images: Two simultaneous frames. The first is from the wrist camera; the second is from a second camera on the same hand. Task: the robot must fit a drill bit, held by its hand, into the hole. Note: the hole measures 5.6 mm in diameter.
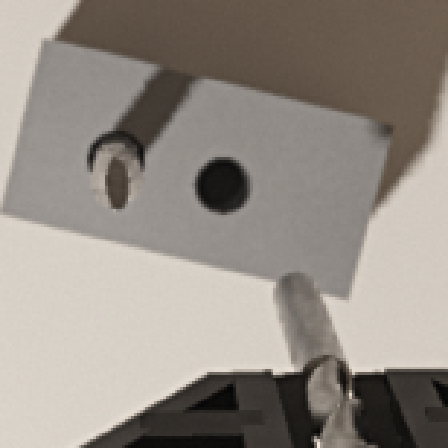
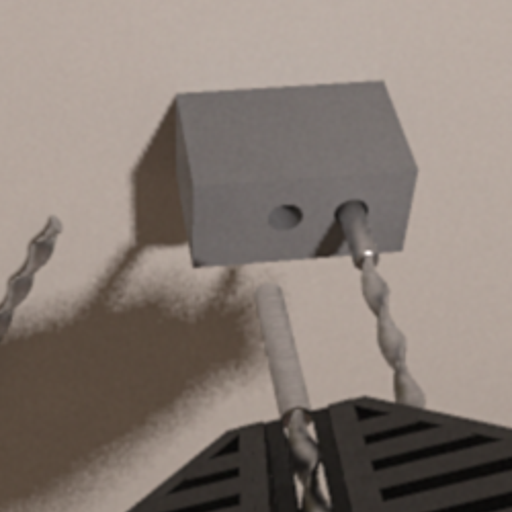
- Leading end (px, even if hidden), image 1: (296, 294)
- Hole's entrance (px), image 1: (223, 185)
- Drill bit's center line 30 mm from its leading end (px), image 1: (332, 401)
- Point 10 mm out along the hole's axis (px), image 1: (229, 192)
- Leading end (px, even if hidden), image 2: (267, 292)
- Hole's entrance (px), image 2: (285, 217)
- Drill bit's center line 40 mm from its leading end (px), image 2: (317, 509)
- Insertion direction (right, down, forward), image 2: [-0.14, -0.73, 0.67]
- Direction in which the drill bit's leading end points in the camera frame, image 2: [-0.11, -0.63, 0.77]
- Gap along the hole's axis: 22 mm
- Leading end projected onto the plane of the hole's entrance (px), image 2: (244, 189)
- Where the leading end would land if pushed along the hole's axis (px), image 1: (274, 268)

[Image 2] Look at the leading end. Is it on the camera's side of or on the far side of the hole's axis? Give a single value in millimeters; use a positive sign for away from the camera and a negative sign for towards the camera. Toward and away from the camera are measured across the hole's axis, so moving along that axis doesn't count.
-8

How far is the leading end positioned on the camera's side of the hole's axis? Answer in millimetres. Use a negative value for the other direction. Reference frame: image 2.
8

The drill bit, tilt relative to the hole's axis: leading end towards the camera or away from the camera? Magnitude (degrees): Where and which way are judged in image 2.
Away, 8°

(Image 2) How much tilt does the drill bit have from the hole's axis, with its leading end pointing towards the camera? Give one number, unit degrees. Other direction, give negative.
-8
